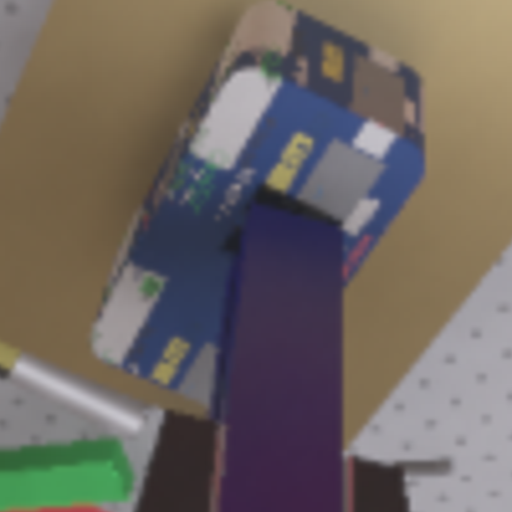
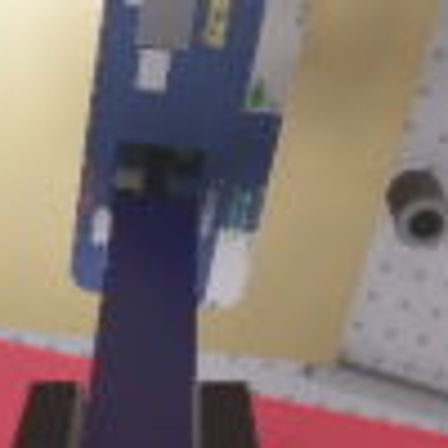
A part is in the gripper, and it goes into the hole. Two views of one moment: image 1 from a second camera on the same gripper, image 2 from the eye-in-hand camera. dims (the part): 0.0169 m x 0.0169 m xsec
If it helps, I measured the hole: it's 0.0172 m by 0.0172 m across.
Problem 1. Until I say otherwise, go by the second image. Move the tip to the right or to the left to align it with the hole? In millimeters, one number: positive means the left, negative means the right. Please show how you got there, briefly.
Tip at (156, 232), hole at (155, 184)
Gap along the axis ≈ 11.7 mm
Pushed straight in, it lands at (157, 205)
Its miss has a component of 2.8 px to the right
Scale that way ≈ 4.62 px/mm
Offset = 2.8 / 4.62 = 0.6 mm
Final answer: 0.6

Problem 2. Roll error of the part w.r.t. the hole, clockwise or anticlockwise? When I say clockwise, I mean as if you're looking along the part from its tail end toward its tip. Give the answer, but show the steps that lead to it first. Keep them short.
Across its tip, its midline runs from (116, 233) to (197, 232)
Matched to the hole, that would run from (116, 227) to (196, 238)
So it's rolled about 10° anticlockwise
Final answer: Anticlockwise

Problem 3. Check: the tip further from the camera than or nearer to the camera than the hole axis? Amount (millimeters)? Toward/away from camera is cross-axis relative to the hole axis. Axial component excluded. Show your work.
The second image: tip at (156, 232), hole at (155, 184)
The first image: tip at (283, 253), hole at (282, 238)
Let g be the gap along the axis, d the offset away from the second image's camera, and s the offset to the right in the second image
s ≈ 0.6 mm
In the second image it looks 10.0 mm out along the axis: 0.47 g + 0.88 d = 10.0
In the first image it looks 2.6 mm out along the axis: 0.58 g - 0.8 d - 0.19 s = 2.6
Solving: g = 11.7 mm, d = 5.1 mm
Final answer: Further, 5.1 mm

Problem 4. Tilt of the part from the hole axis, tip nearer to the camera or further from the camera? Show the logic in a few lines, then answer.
If it were straight, the part would be seen about 31° from end-on
It's seen about 34° from end-on
Its tail end leans 34 - 31 = 3° further from the camera, so its tip points nearer to the camera
Final answer: Nearer

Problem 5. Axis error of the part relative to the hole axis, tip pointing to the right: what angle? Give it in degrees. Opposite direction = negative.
1
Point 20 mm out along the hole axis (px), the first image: (273, 302)
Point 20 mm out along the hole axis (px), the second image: (153, 232)
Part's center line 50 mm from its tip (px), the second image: (145, 397)
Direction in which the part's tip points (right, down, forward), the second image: [-0.01, -0.65, 0.76]
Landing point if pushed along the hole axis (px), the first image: (288, 217)
